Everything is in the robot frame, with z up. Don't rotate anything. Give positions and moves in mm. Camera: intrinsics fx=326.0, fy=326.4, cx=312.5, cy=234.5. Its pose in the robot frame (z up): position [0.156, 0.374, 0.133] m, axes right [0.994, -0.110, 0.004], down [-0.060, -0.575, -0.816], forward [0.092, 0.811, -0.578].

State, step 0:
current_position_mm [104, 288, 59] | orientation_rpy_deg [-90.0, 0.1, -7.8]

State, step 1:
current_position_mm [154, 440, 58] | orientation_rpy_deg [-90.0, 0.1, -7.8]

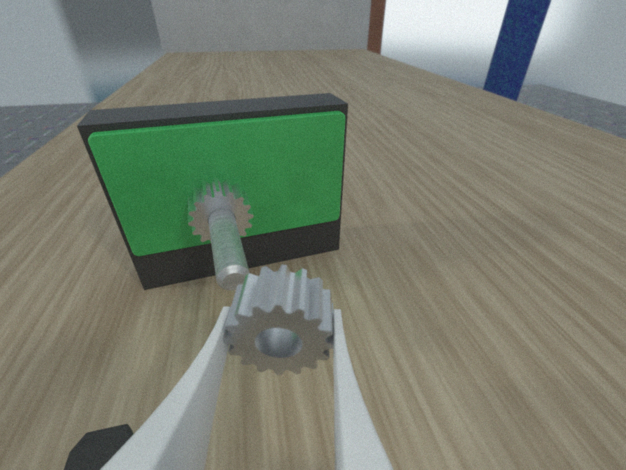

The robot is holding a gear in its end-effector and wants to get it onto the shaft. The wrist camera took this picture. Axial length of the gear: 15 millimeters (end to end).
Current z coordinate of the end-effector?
58 mm
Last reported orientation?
[-90.0, 0.1, -7.8]
